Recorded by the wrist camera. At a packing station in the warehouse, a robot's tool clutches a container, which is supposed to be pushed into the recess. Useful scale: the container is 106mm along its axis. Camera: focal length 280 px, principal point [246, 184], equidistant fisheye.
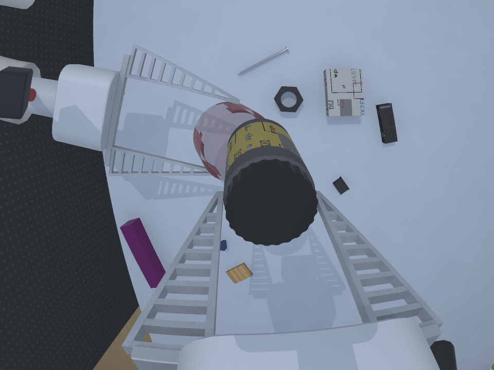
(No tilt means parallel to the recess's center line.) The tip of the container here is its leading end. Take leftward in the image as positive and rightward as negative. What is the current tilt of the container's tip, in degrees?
-18°
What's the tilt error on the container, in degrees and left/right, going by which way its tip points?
18° right
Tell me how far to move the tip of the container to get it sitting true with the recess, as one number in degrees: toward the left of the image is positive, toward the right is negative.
18°
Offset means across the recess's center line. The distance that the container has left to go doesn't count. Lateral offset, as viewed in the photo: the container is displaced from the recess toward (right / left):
Right
